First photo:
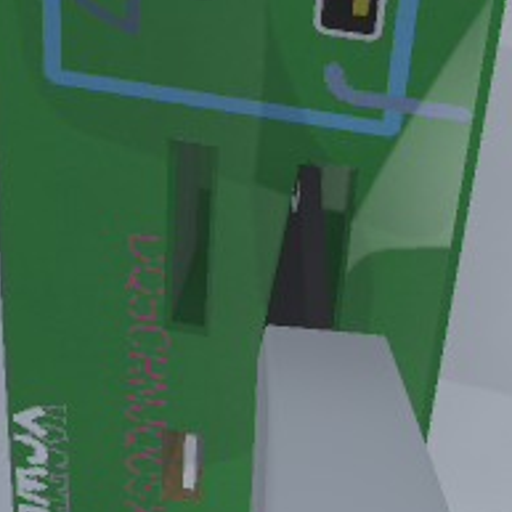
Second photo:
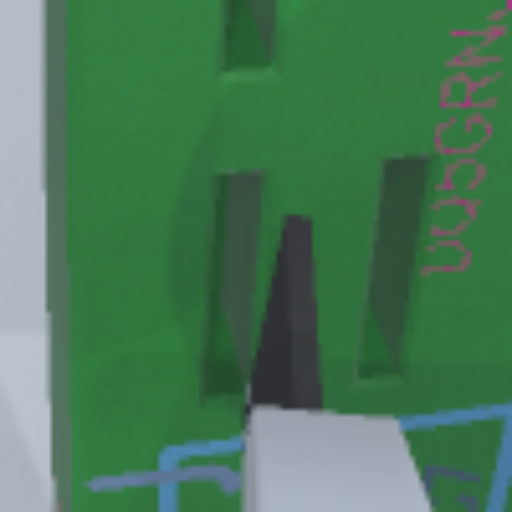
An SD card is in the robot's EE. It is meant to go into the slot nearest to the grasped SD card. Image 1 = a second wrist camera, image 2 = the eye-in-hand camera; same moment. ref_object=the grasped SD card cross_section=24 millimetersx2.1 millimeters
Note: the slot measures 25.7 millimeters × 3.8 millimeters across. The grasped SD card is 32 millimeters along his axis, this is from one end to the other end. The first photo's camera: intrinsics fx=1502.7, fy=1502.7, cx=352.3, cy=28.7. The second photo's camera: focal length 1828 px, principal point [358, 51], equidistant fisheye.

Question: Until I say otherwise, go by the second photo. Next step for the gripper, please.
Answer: Tilt the SD card's back end 10.9° right and 3.2° farther from the camera, pivoting on its leading end. Roll it 5.5° counterclockwise, as seen from its back end. Move the SD card 3 mm left and 3 mm closer to the camera. Then push it straight in.
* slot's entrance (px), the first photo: [321, 263]
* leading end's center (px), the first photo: [289, 252]
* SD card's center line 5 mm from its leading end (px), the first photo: [290, 287]
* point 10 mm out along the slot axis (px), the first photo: [306, 332]
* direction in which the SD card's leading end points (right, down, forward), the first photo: [-0.06, -0.57, 0.82]
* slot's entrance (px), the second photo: [234, 295]
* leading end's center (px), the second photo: [274, 320]
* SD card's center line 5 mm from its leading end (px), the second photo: [276, 361]
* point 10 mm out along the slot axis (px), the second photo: [260, 377]
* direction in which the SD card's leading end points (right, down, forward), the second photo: [-0.06, -0.57, 0.82]
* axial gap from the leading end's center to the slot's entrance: 1 mm
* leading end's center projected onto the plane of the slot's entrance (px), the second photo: [271, 309]
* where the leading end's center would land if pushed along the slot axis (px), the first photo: [292, 243]

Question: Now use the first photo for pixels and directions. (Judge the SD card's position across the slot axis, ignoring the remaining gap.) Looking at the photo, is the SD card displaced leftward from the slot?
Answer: Yes

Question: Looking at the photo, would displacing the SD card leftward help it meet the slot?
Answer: No

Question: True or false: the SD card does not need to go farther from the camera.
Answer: False

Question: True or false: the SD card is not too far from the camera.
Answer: True
